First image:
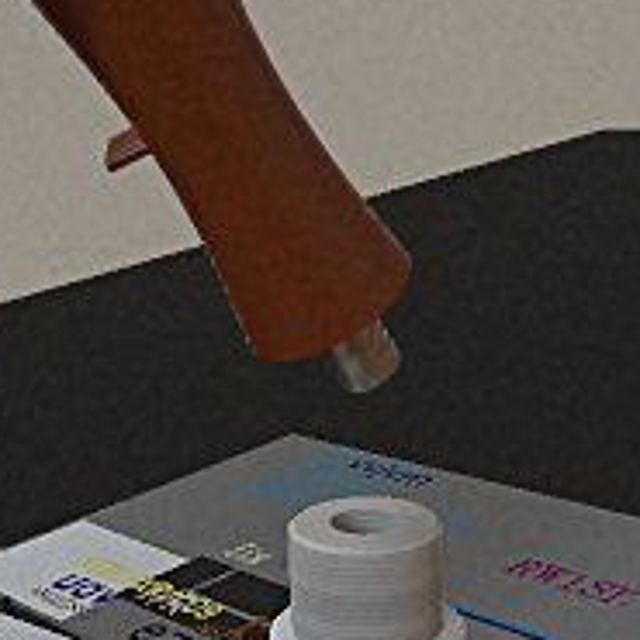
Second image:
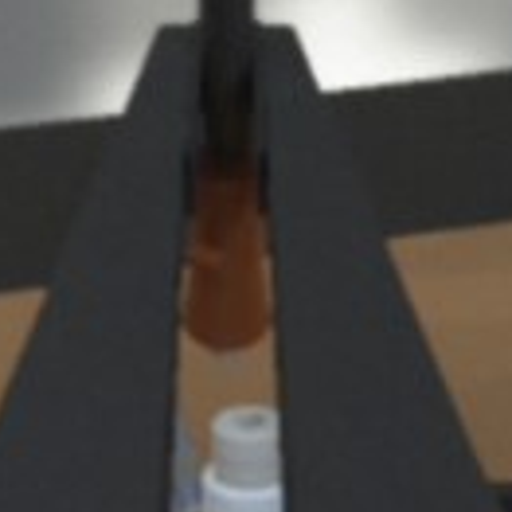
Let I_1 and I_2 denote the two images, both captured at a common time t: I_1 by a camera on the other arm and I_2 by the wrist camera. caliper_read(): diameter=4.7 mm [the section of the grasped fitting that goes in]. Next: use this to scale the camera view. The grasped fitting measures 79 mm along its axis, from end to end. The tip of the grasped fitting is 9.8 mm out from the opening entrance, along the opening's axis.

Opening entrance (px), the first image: (365, 521)
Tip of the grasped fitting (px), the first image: (372, 371)
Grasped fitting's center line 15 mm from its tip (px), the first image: (271, 206)
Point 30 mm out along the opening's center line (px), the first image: (353, 96)
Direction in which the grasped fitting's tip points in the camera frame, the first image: [0.47, 0.80, 0.38]
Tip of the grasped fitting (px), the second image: (226, 347)
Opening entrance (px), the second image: (249, 420)
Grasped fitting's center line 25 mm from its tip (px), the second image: (226, 219)
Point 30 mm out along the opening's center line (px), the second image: (244, 213)
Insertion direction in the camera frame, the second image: [0.02, 1.00, 0.00]
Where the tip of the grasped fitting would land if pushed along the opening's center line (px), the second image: (228, 413)
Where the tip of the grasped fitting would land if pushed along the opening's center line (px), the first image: (375, 501)
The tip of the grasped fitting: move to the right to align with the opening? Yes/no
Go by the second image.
Yes
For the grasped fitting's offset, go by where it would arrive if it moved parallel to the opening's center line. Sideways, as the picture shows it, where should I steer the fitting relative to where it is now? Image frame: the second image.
Further right
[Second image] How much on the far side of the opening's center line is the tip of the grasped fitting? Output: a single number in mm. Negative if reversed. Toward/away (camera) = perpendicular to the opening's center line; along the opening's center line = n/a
+2.6
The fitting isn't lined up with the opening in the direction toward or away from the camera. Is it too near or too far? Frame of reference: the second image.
Too far
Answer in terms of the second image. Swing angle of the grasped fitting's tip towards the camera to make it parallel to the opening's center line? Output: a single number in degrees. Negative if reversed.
+31
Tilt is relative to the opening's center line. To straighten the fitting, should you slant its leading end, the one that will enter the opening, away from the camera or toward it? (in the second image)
toward
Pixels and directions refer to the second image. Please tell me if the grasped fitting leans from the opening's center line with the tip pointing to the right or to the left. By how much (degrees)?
1° left
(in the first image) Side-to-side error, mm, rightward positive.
0.8 mm
